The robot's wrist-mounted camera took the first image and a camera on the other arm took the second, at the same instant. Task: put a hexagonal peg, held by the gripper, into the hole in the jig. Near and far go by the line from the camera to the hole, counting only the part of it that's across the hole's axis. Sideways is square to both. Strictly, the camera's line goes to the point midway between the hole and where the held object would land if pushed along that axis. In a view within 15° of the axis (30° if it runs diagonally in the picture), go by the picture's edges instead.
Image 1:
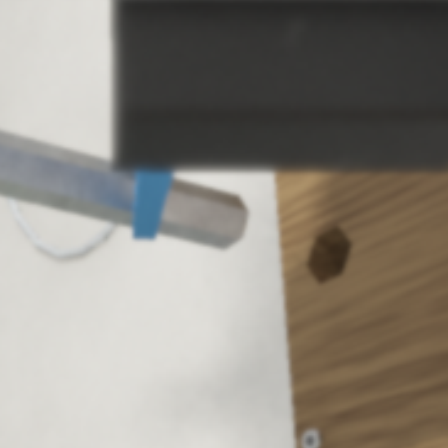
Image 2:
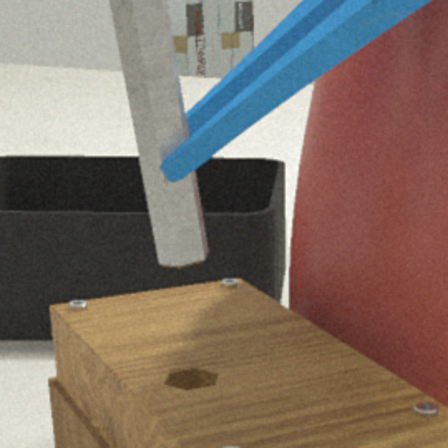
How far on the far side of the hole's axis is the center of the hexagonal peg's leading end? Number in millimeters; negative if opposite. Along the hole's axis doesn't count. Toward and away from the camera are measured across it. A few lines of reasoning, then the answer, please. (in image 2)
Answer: Image 2: tip at (184, 260), hole at (191, 379)
Image 1: tip at (235, 223), hole at (328, 255)
Let g be the gap along the axis, d the offset away from image 2's camera, and s the offset to the right in image 2
s ≈ -0.3 mm
In image 2 it looks 22.8 mm out along the axis: 0.93 g + 0.38 d = 22.8
In image 1 it looks -0.1 mm across the axis (down is positive): -0.97 d - 0.23 s = -0.1
Solving: g = 24.4 mm, d = 0.2 mm
Answer: +0.2

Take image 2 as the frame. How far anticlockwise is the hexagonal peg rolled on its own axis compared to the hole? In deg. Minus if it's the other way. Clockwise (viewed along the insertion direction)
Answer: 0

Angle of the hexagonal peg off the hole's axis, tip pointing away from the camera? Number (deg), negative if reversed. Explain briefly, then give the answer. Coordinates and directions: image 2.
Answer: If it were straight, the hexagonal peg would be seen about 74° from end-on
It's seen about 73° from end-on
Its back end leans 74 - 73 = 1° nearer to the camera, so its tip points further from the camera
Answer: +1

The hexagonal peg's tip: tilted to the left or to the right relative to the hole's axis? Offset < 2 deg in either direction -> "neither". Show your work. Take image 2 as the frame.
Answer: Tip at (184, 260)
30 mm back along its center line: (156, 101)
If it were straight, that would be at (177, 99)
The difference has a component of 21.0 px to the left
At about 5.61 px/mm, that's 21.0 / 5.61 = 3.7 mm
Its back end leans asin(3.7 / 30) = 7° that way, so its tip points to the right
Answer: Right
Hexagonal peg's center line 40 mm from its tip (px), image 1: (36, 172)
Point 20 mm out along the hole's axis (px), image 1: (254, 230)
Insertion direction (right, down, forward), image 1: [0.83, 0.14, 0.53]
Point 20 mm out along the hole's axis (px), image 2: (187, 283)
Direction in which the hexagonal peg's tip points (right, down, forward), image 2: [0.11, 0.90, 0.42]
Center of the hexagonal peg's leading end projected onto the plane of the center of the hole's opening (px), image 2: (190, 378)
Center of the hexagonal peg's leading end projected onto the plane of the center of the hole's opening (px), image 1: (327, 254)
